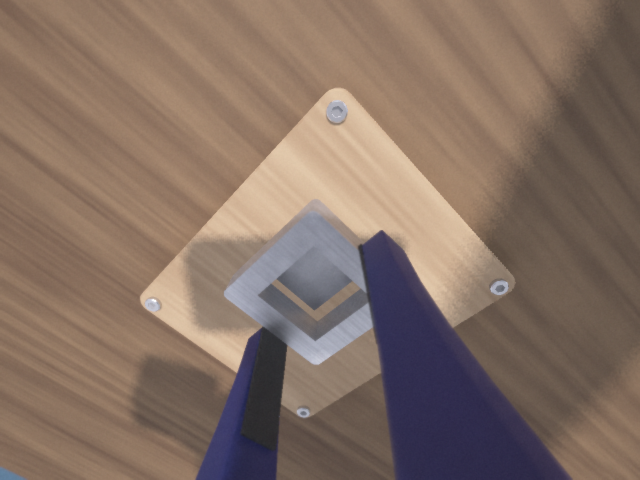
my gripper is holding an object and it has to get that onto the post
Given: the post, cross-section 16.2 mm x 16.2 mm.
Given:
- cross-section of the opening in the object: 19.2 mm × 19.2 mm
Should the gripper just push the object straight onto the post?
Yes. It's lined up and straight, so slide it straight on.
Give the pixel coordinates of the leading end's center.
(316, 279)
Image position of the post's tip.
(313, 275)
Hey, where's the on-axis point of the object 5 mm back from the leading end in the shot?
(315, 290)
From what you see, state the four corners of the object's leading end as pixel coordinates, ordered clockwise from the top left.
(230, 276), (315, 195), (405, 282), (317, 345)
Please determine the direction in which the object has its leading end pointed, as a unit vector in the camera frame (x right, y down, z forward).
[0.06, -0.45, 0.89]
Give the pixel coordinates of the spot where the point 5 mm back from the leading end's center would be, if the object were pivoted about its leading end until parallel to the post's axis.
(315, 290)
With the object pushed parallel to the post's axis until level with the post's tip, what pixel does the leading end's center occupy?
(317, 276)
